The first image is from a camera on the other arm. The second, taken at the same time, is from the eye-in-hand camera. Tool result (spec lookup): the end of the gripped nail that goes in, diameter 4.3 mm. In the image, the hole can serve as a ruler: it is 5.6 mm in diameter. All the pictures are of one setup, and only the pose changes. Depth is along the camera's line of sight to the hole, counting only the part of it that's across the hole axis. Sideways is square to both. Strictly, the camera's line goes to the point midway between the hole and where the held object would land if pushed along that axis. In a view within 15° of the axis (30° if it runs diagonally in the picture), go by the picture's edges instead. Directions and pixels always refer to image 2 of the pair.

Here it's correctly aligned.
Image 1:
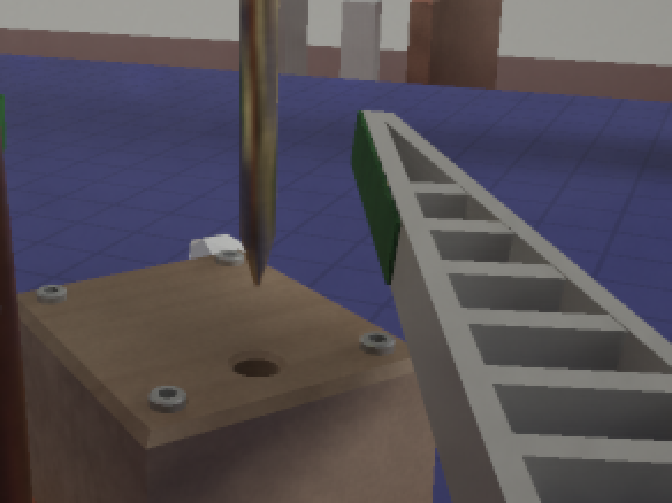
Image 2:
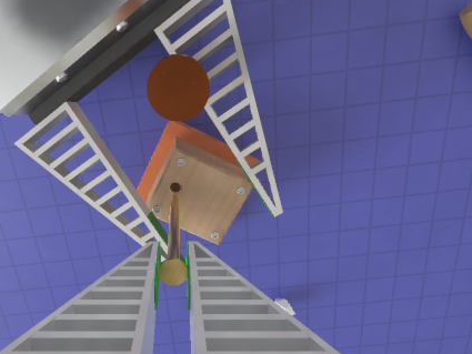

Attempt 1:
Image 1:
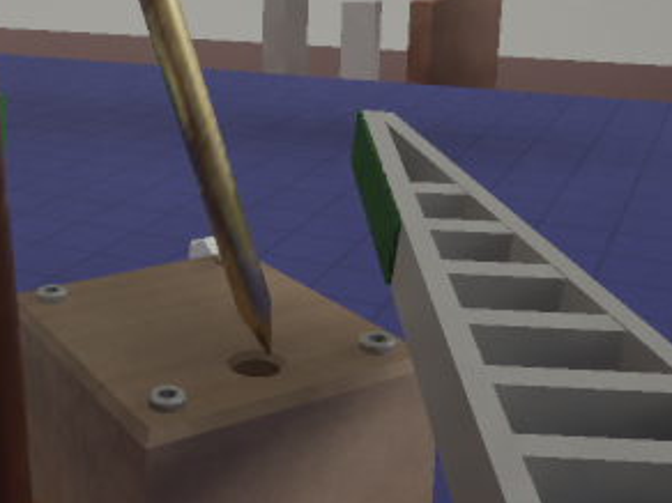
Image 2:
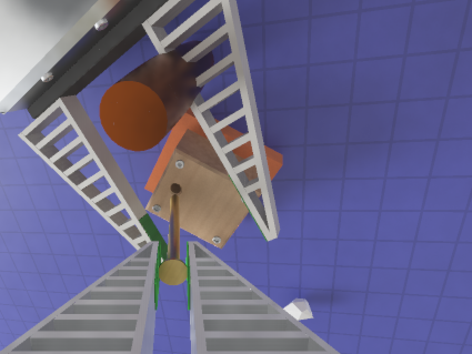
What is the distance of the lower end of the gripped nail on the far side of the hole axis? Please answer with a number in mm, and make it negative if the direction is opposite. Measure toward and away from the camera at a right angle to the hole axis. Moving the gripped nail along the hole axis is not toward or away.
2.6
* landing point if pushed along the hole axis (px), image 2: (175, 194)
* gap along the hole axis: 0.2 mm

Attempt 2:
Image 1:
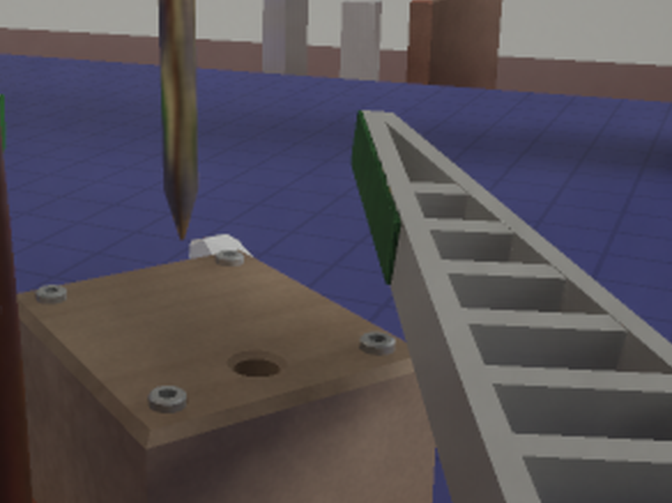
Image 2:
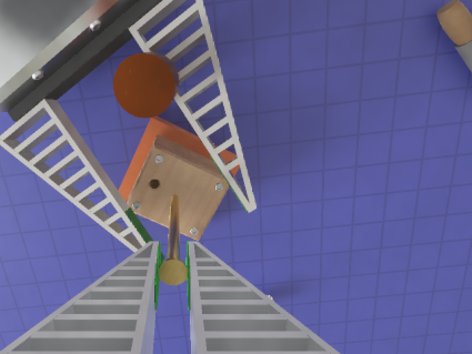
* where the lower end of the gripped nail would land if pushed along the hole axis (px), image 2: (175, 185)
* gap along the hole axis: 13.6 mm

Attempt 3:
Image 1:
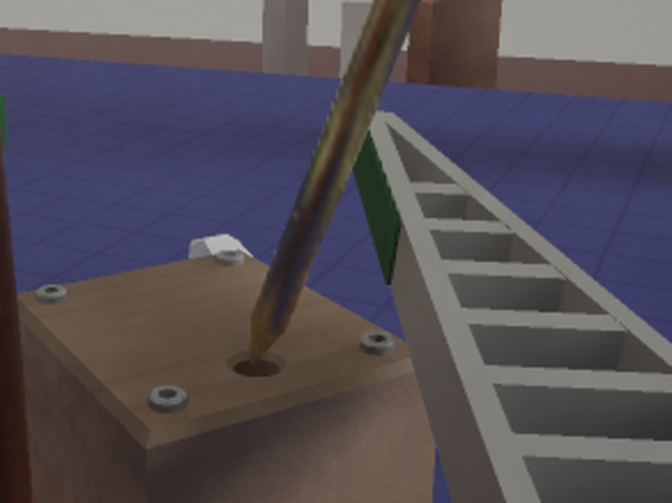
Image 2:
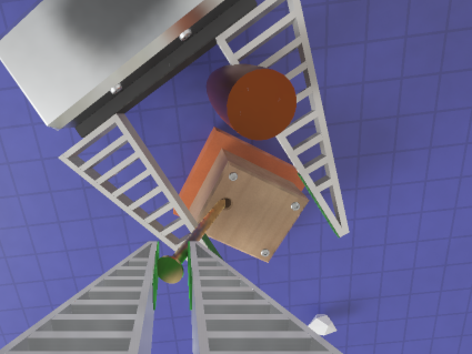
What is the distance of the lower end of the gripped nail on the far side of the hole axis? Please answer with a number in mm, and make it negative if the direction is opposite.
-2.6
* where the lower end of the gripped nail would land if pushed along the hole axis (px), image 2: (224, 199)
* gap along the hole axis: 1.2 mm
